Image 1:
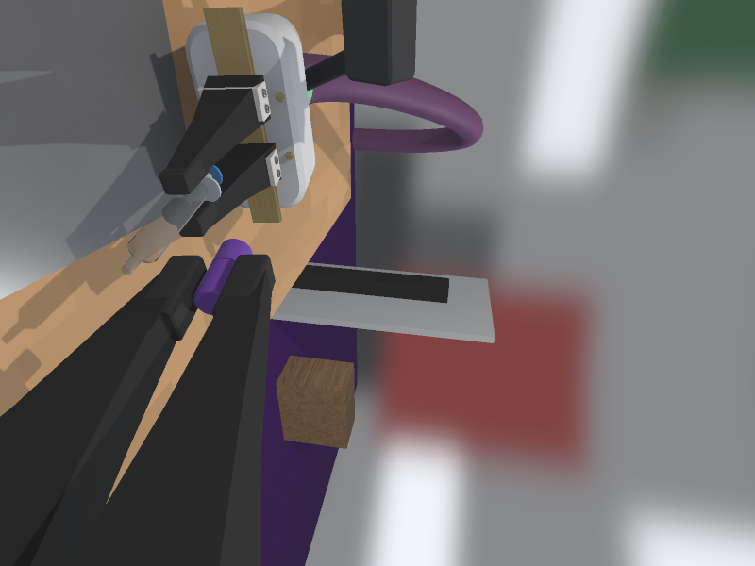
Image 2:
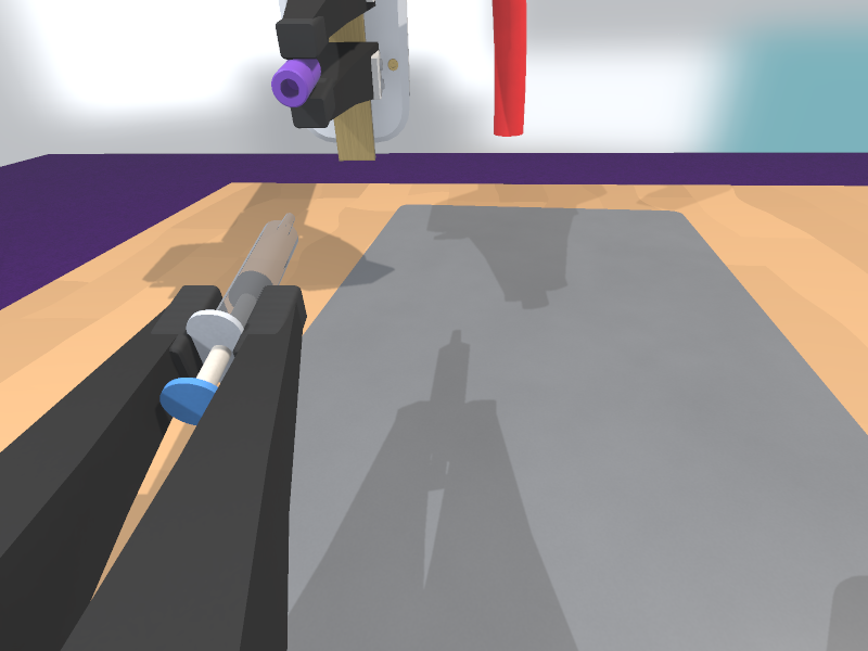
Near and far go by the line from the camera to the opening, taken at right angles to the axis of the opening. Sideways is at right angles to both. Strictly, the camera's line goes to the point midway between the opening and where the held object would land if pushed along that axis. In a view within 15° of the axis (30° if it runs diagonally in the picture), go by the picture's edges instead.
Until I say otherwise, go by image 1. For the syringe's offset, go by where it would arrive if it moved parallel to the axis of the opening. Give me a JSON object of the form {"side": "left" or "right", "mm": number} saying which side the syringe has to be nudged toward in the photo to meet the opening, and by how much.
{"side": "right", "mm": 23.2}
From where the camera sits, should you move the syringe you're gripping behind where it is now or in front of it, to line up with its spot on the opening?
In front
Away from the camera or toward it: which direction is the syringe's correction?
Toward the camera.
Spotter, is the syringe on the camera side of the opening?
No
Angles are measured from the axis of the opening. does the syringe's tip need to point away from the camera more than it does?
yes
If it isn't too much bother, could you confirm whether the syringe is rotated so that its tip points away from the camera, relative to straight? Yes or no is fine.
No
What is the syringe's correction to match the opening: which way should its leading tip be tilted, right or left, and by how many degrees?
Right, 2 degrees
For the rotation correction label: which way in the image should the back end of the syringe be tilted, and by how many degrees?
Left, 2°
